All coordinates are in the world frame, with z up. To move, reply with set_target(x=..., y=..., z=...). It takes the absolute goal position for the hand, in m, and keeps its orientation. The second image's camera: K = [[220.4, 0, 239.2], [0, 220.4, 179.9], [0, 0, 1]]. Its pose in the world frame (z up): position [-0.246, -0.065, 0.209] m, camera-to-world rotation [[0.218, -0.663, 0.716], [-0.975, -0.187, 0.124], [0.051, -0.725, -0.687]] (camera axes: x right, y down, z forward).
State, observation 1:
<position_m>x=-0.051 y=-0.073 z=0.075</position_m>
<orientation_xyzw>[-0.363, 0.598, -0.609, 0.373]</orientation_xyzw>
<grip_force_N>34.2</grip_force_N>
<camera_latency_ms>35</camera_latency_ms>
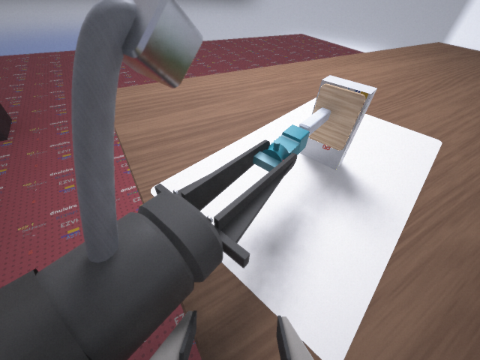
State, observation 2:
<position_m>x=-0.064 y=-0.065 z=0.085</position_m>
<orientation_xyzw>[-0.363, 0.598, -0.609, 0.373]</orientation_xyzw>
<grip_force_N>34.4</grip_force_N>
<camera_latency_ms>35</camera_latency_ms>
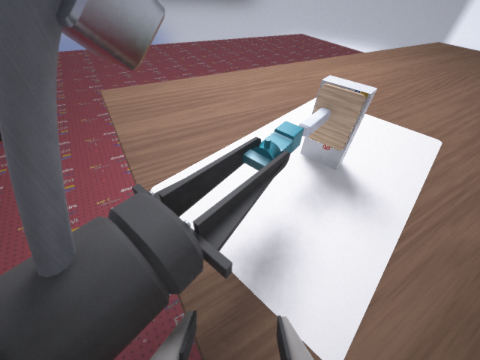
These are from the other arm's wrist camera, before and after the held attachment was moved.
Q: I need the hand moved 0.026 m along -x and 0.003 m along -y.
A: set_target(x=-0.090, y=-0.068, z=0.085)
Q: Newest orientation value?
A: [-0.363, 0.598, -0.609, 0.373]
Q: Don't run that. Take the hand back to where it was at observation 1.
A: set_target(x=-0.051, y=-0.073, z=0.075)
